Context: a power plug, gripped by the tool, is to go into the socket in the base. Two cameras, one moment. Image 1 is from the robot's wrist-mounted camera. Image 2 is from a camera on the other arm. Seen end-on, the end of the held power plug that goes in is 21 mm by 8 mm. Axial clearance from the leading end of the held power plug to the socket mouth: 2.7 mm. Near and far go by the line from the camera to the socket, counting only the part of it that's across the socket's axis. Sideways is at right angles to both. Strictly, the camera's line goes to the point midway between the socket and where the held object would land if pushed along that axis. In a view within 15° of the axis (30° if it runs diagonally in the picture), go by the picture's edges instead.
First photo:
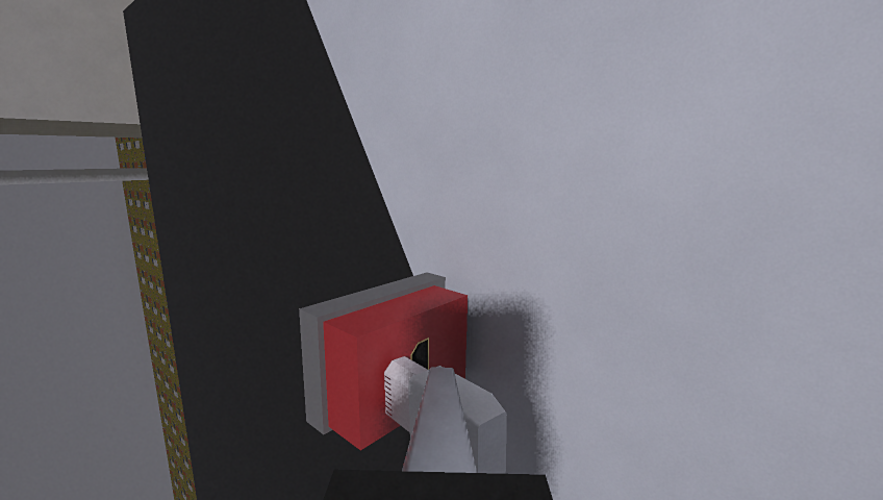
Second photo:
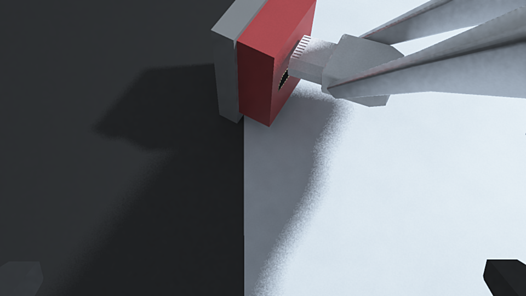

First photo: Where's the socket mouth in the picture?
[419, 370]
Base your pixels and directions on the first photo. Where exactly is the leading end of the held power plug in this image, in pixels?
[394, 388]
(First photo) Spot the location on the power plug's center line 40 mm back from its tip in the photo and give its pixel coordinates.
[479, 447]
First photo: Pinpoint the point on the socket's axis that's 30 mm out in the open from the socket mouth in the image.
[487, 402]
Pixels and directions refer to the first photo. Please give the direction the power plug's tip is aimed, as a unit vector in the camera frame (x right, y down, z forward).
[-0.64, -0.14, 0.76]
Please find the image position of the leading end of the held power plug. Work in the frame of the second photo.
[297, 52]
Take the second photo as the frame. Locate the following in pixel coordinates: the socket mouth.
[289, 70]
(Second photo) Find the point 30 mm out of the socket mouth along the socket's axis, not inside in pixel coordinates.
[346, 96]
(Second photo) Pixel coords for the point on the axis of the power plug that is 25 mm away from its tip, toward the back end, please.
[350, 67]
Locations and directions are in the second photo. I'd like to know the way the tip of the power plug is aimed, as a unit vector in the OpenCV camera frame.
[-0.89, -0.33, 0.33]
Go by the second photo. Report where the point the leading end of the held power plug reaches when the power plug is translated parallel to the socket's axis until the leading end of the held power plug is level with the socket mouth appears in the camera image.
[291, 50]
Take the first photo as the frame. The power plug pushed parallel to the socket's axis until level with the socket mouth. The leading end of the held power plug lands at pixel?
[389, 385]
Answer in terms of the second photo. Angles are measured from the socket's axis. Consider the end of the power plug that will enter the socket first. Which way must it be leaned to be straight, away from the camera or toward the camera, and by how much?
Toward the camera, 5°
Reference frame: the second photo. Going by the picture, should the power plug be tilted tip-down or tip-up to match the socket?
tip-up
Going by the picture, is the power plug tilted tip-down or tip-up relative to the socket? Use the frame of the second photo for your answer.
tip-down
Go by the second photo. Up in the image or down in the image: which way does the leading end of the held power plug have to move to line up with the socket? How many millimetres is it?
down, 9 mm
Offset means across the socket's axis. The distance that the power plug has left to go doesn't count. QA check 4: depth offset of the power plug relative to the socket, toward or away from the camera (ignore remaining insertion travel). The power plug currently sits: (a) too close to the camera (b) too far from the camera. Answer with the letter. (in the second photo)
a
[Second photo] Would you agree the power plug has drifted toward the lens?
Yes
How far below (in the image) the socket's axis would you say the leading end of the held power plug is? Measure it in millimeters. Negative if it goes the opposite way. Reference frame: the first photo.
9
